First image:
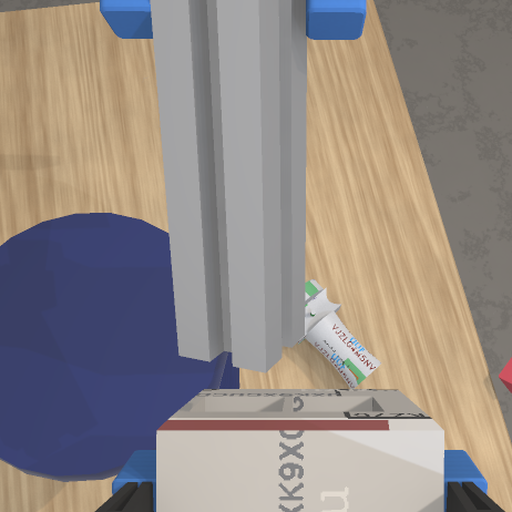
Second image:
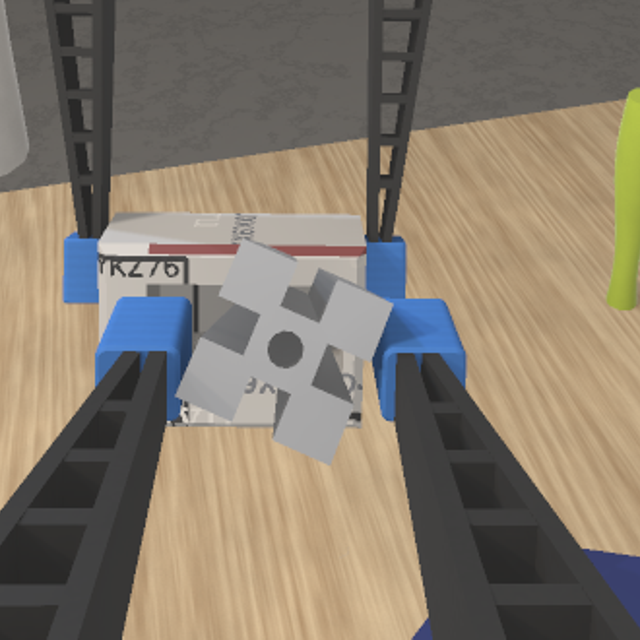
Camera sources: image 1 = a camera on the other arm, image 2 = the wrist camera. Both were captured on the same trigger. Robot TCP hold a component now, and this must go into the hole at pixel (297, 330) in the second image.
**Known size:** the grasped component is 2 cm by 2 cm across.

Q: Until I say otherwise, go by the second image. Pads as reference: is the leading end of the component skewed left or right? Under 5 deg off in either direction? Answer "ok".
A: ok

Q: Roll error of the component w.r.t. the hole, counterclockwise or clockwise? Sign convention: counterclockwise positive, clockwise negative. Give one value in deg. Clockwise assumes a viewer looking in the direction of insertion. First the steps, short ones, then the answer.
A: Across its leading end, its midline runs from (242, 289) to (333, 329)
Matched to the hole, that would run from (237, 308) to (337, 310)
So it's rolled about 22° clockwise
So: -22

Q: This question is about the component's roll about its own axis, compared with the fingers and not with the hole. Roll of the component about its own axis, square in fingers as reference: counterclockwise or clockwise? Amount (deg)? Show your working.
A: Across its leading end, its midline runs from (242, 289) to (333, 329)
Square in the fingers, that would run from (237, 309) to (337, 309)
So it's rolled about 22° clockwise
So: Clockwise, 22 deg

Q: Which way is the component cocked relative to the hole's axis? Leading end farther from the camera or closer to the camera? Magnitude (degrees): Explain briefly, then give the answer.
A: If it were straight, the component would be seen about 24° from end-on
It's seen about 3° from end-on
Its tail end leans 24 - 3 = 21° closer to the camera, so its leading end points farther from the camera
So: Farther, 21 deg

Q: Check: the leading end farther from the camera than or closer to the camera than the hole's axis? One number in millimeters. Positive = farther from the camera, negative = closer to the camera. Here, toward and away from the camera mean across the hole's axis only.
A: -11.3

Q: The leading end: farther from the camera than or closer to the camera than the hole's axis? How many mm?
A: Closer, 11.3 mm
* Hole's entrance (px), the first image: (240, 403)
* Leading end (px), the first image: (244, 344)
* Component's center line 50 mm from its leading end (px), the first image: (236, 98)
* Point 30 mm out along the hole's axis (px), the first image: (241, 277)
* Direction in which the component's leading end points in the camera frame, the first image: [-0.01, 0.94, 0.34]
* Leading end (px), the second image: (287, 309)
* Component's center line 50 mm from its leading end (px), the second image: (286, 330)
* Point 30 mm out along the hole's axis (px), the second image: (297, 401)
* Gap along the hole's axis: 14.7 mm
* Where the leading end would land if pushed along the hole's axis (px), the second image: (288, 281)
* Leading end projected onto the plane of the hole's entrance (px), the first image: (244, 412)
